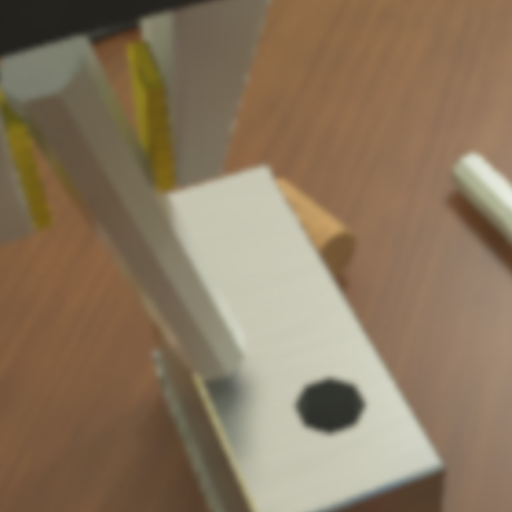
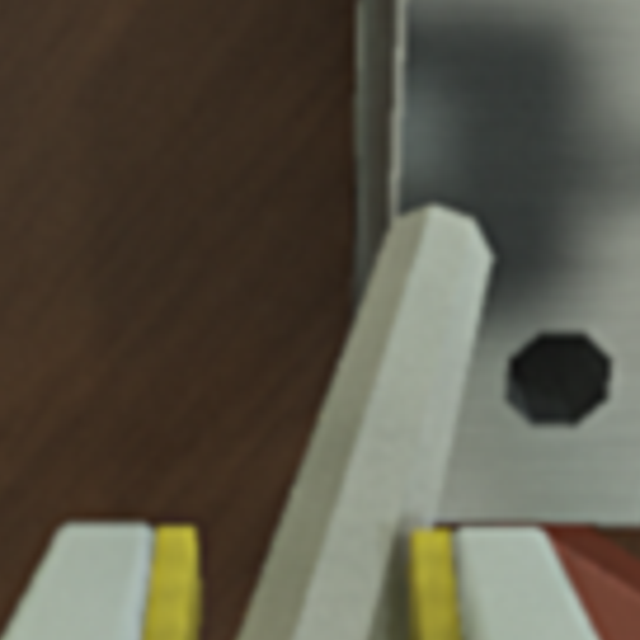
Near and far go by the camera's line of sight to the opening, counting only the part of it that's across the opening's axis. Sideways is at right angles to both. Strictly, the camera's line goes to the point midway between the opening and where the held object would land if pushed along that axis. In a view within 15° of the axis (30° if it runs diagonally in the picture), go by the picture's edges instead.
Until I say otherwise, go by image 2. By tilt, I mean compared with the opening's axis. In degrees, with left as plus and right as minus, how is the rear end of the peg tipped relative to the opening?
+15.7°
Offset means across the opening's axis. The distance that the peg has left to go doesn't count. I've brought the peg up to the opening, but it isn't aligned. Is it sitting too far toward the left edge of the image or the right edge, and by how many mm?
The left edge, 6.9 mm
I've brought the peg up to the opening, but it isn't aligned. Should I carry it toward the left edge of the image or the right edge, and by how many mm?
The right edge, 6.9 mm
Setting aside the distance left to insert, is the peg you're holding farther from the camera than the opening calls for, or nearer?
Nearer
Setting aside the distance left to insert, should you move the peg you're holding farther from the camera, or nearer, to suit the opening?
Farther
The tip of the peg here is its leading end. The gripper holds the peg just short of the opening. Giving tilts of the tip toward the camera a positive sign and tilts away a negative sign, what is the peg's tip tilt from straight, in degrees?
+4.7°
